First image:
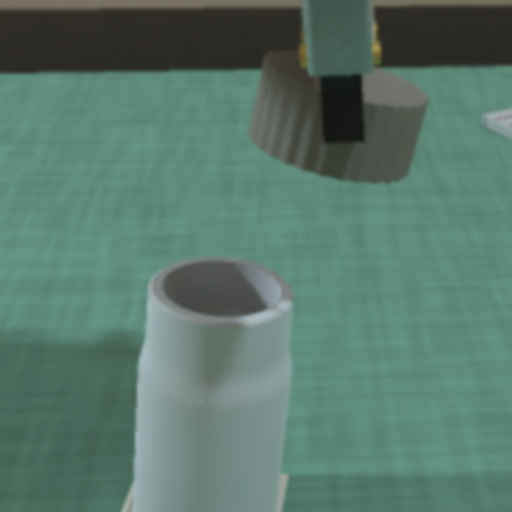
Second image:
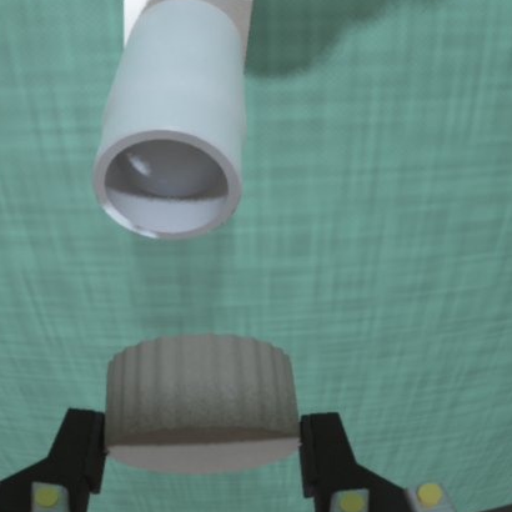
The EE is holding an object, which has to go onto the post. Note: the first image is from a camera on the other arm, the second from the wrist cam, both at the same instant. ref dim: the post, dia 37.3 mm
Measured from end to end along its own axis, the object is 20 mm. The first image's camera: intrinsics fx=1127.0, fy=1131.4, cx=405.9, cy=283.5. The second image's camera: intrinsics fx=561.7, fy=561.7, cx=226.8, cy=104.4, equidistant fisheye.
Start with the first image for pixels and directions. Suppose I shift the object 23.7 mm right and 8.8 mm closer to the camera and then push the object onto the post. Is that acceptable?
Not yet. That move goes the wrong way. Swing the object's rear end 7 deg left and 4 deg closer to the camera, pivoting on its leading end. Shift the object 23.7 mm left and 8.8 mm closer to the camera. Then push it straight on.

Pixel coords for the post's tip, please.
(222,287)

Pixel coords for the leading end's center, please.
(329,151)

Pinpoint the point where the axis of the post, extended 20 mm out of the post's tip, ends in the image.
(227,217)

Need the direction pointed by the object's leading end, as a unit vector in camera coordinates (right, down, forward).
[-0.26, 0.89, 0.38]

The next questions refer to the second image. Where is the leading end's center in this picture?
(199,372)

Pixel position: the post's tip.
(165,189)

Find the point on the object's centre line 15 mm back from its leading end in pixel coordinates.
(202,434)

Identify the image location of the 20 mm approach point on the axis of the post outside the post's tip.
(158,249)

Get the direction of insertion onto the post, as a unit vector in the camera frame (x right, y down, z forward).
[0.00, -0.54, 0.84]

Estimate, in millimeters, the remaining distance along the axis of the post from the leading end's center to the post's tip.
37.0 mm

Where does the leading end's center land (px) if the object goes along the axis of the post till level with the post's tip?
(204,254)

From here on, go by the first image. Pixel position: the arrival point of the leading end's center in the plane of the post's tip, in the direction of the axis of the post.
(314,281)
